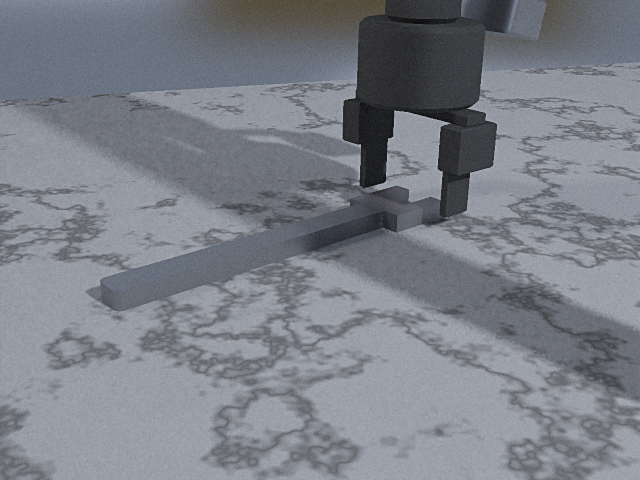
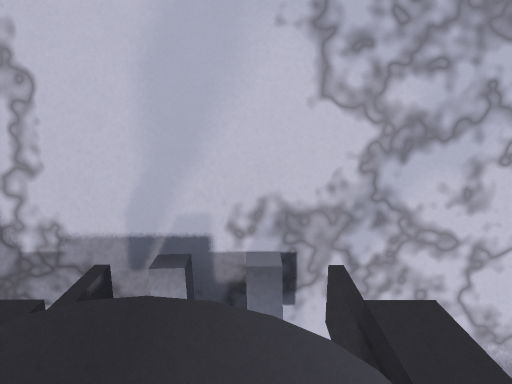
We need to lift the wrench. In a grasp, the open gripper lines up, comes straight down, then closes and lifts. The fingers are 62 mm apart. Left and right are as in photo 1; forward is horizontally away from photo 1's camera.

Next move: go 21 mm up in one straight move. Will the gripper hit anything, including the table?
No.
